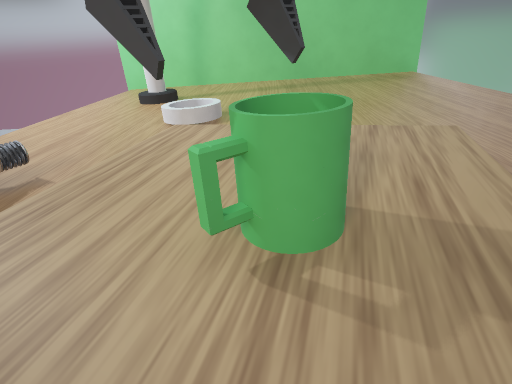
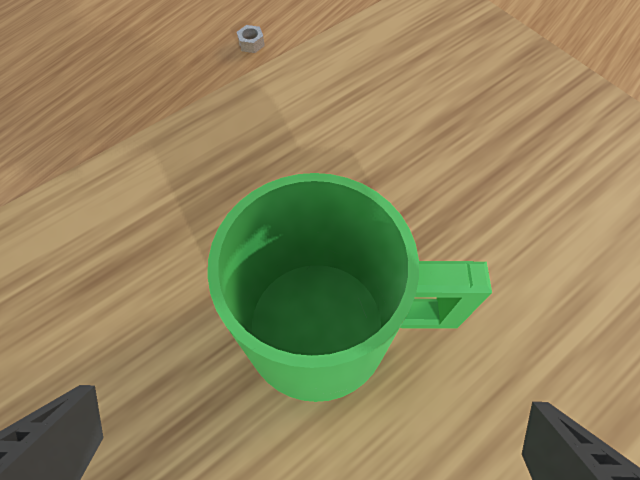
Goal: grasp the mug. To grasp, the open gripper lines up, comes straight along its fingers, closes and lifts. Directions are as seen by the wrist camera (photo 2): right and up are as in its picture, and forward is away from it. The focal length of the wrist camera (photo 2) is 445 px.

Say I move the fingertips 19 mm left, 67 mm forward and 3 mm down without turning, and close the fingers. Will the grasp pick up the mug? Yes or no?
No

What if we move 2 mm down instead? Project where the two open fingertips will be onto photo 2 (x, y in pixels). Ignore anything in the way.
(99, 422) and (526, 439)
